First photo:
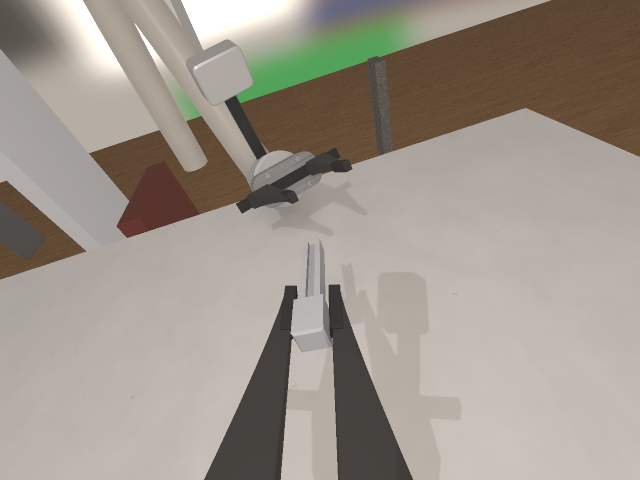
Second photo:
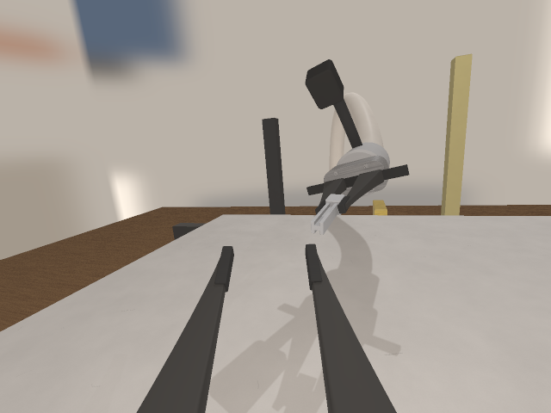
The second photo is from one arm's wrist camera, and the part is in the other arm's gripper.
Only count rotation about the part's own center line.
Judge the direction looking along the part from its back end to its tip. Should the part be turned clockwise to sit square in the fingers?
Yes
